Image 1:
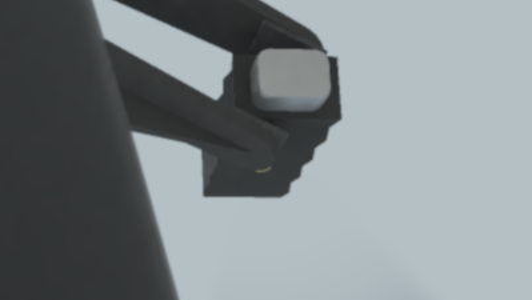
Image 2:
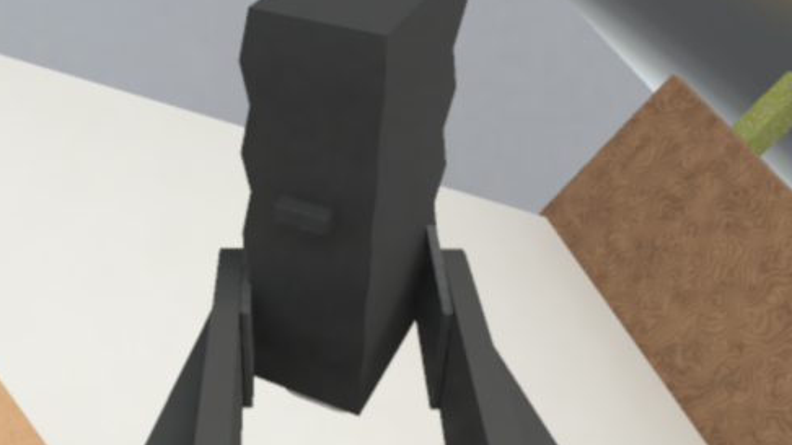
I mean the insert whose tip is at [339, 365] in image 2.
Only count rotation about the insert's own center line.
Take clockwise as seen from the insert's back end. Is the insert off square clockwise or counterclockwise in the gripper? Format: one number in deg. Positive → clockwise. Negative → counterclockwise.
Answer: 27
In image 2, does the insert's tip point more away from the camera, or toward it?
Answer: away
